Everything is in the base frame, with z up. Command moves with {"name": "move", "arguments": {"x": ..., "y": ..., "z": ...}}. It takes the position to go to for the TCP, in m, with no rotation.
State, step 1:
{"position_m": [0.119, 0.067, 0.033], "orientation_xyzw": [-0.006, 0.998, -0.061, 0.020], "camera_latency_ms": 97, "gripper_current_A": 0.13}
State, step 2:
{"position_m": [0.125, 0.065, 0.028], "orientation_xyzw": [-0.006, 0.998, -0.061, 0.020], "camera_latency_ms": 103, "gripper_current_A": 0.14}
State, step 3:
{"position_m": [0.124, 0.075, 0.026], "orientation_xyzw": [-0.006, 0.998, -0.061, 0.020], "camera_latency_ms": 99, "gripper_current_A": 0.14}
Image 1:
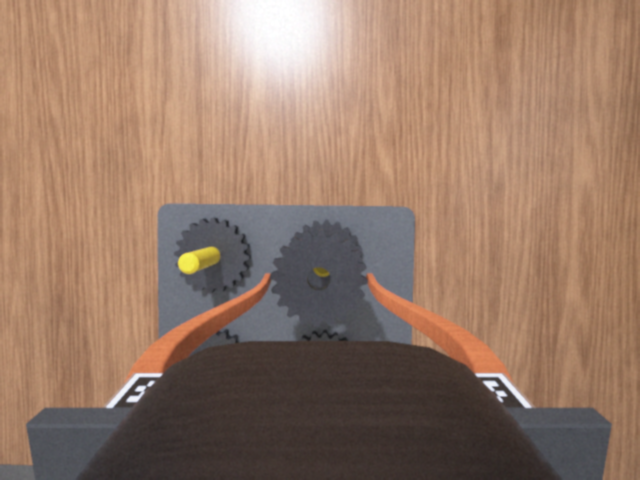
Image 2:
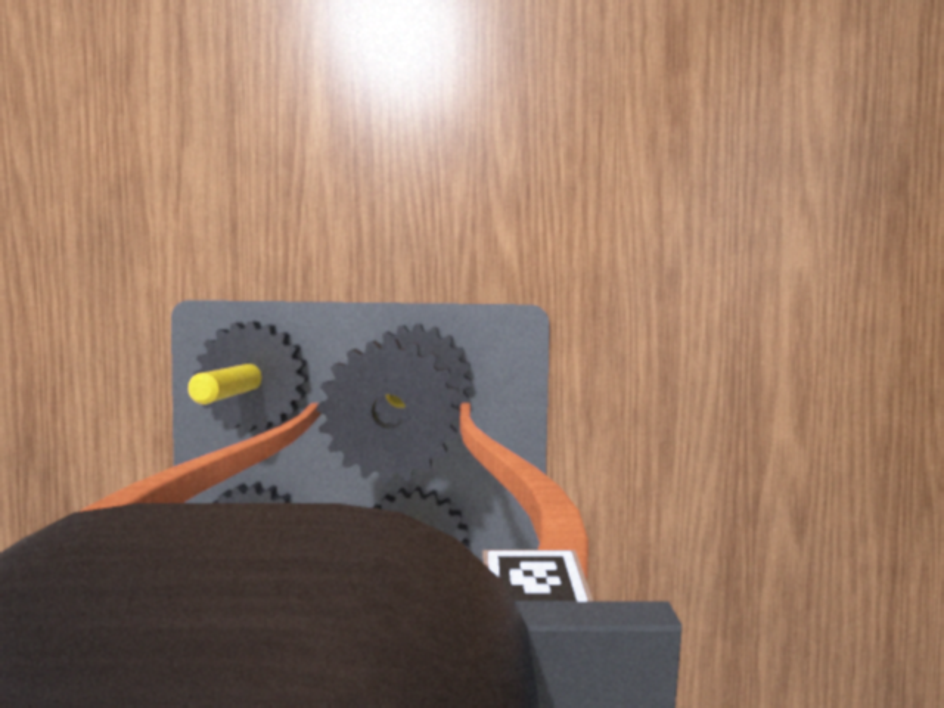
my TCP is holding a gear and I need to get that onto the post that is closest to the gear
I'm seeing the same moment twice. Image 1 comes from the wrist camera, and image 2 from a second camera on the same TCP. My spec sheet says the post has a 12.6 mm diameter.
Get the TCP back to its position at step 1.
{"name": "move", "arguments": {"x": 0.119, "y": 0.067, "z": 0.033}}

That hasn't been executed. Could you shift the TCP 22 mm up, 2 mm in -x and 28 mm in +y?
{"name": "move", "arguments": {"x": 0.122, "y": 0.103, "z": 0.048}}

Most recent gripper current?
0.14 A
